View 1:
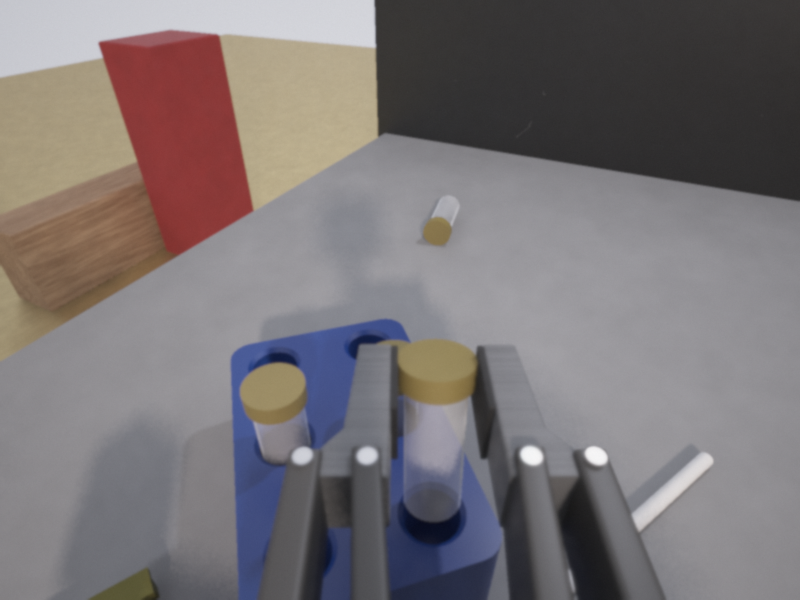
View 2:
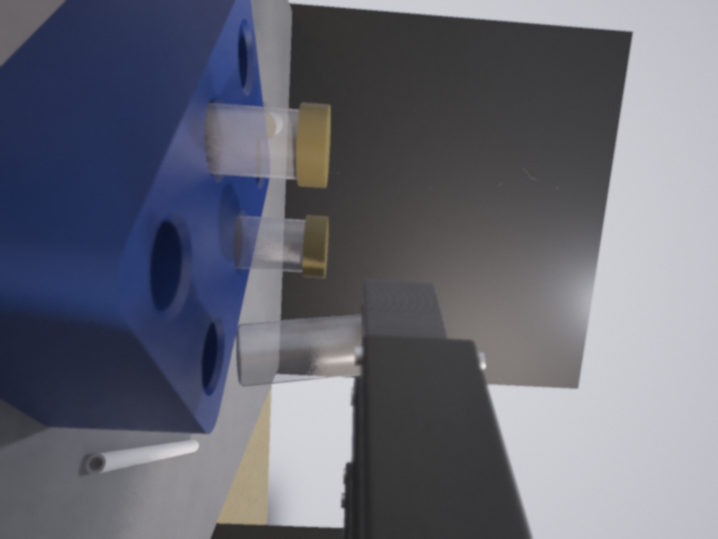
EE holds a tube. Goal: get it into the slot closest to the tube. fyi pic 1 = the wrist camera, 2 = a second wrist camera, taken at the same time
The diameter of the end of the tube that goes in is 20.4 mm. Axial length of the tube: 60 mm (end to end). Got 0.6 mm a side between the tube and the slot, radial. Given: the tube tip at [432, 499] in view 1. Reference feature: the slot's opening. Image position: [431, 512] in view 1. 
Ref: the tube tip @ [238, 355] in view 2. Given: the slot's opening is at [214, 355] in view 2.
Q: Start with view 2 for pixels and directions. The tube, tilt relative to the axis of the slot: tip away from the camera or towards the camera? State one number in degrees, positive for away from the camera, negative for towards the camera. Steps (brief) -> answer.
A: If it were straight, the tube would be seen about 78° from end-on
It's seen about 85° from end-on
Its tail end leans 85 - 78 = 7° away from the camera, so its tip points towards the camera
So: -7

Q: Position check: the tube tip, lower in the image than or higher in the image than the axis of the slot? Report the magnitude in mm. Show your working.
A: Tip at [238, 355], slot at [214, 355]
Gap along the axis ≈ 7.9 mm
Pushed straight in, it lands at [214, 354]
Its miss has a component of 1.4 px up in the image
Scale that way ≈ 3.14 px/mm
Offset = 1.4 / 3.14 = 0.4 mm
So: higher, 0.4 mm
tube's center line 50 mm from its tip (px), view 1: [436, 385]
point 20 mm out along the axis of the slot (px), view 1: [434, 481]
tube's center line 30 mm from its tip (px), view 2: [329, 347]
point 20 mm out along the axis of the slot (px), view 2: [275, 358]
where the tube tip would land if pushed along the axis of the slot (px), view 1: [431, 511]
